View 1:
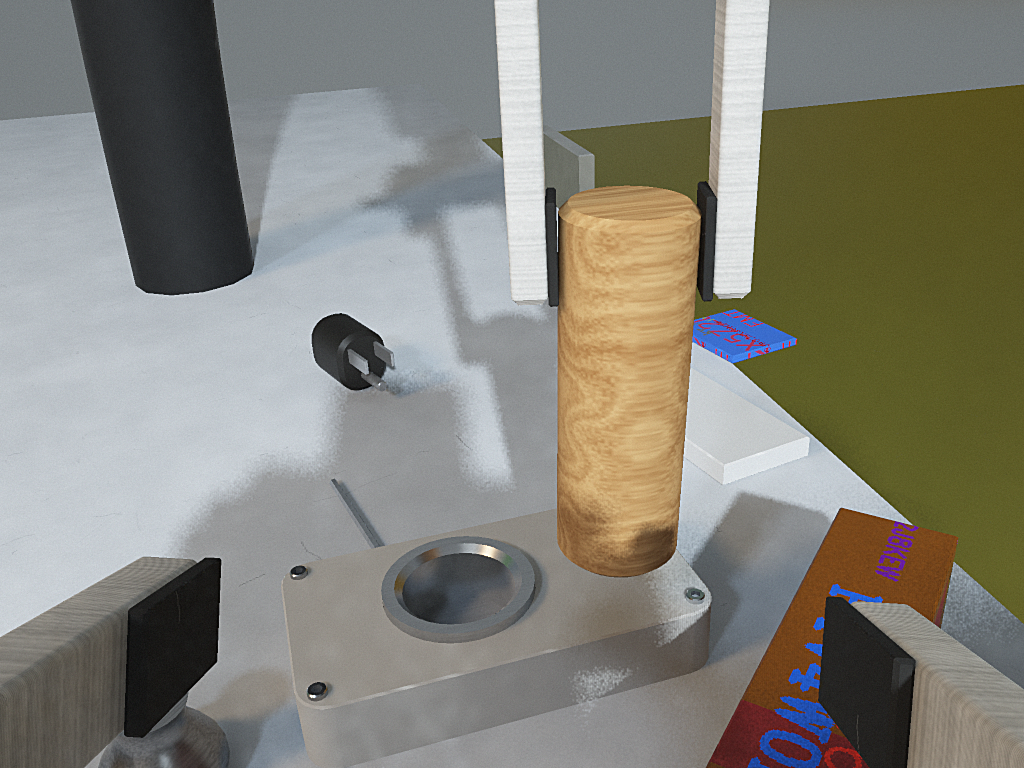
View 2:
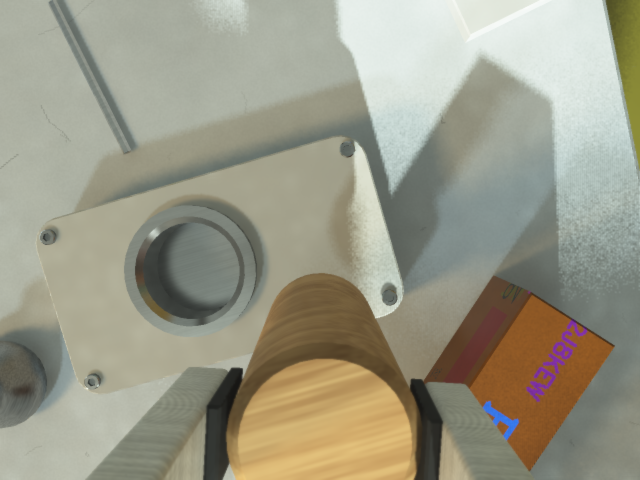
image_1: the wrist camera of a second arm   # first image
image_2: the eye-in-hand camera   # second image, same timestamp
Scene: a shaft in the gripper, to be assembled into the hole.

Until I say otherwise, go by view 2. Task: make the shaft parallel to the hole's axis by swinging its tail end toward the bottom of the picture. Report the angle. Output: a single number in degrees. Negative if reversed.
-1.0

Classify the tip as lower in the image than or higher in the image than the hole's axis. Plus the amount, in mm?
lower, 13 mm

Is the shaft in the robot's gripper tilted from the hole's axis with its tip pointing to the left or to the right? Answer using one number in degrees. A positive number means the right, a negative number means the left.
-1.9

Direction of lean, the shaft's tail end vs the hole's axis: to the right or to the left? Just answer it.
right
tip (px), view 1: x=616, y=544
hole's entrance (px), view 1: x=458, y=581
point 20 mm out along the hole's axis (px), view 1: x=452, y=521
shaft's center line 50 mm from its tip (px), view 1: x=623, y=368
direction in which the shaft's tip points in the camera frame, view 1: [0.02, 0.89, 0.46]
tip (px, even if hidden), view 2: x=320, y=323
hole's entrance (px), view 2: x=189, y=271
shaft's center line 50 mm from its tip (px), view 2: x=322, y=372
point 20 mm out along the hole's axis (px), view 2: x=173, y=278
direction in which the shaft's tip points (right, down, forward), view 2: [-0.01, -0.07, 1.00]
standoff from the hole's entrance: 19 mm
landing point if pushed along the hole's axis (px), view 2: x=321, y=312
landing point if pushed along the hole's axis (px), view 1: x=616, y=604
